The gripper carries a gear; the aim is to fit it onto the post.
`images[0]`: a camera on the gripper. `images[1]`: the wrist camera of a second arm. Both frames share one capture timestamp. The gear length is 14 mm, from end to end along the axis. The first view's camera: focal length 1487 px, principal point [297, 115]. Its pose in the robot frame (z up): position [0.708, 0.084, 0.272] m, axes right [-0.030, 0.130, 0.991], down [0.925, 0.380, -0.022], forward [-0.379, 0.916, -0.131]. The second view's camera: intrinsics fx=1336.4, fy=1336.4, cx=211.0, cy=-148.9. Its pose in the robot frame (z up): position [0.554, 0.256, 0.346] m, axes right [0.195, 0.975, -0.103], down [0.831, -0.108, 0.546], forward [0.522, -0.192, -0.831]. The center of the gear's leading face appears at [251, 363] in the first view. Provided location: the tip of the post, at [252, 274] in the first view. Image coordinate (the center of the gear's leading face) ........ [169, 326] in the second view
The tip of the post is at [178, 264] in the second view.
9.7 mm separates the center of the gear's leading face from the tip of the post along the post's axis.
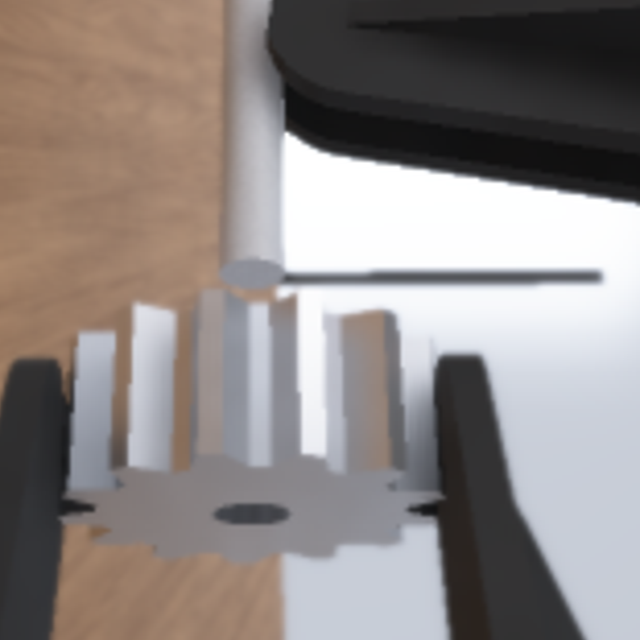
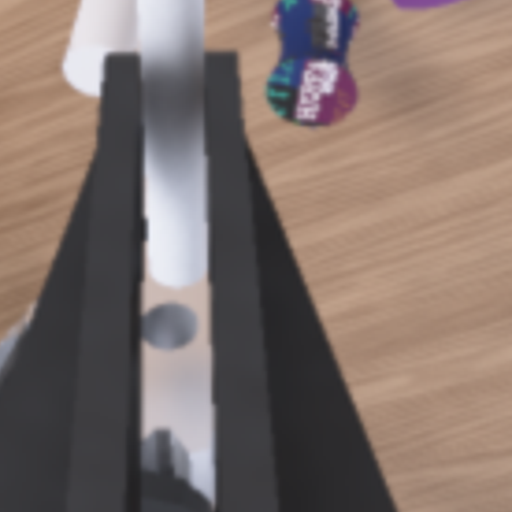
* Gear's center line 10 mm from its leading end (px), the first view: [252, 471]
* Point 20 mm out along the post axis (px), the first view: [252, 477]
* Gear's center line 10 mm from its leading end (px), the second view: [174, 385]
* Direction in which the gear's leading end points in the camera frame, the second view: [-0.05, -0.87, -0.49]
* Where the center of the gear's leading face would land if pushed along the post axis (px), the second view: [167, 264]
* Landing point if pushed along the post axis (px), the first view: [251, 268]

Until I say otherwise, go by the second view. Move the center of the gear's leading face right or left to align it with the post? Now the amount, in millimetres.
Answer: 1 mm right

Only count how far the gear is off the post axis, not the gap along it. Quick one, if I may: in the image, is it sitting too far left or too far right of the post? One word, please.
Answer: left
